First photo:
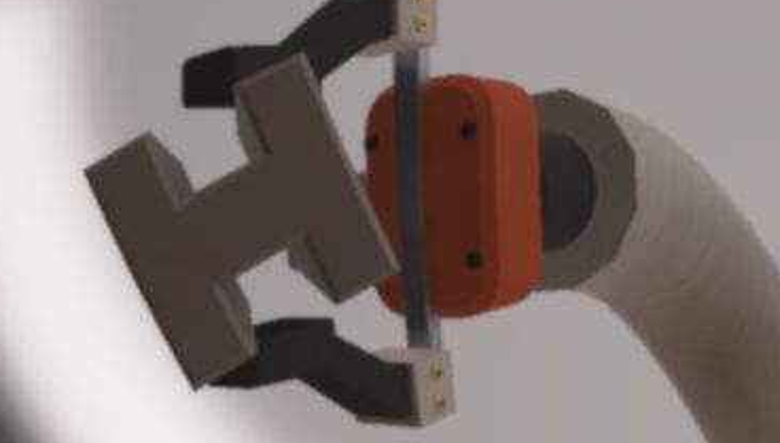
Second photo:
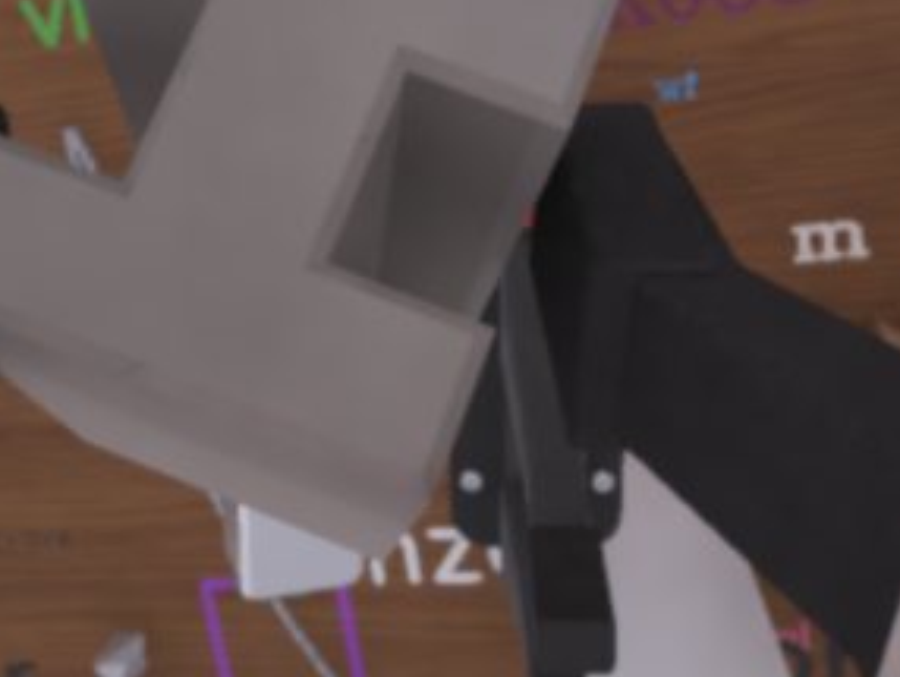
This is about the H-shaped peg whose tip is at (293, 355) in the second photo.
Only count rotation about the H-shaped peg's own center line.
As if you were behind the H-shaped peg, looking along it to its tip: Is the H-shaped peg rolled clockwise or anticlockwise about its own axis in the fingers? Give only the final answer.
clockwise
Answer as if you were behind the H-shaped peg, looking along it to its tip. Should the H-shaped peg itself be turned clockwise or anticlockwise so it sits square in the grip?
anticlockwise
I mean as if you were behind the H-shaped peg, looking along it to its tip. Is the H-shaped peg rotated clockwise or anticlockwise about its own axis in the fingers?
clockwise
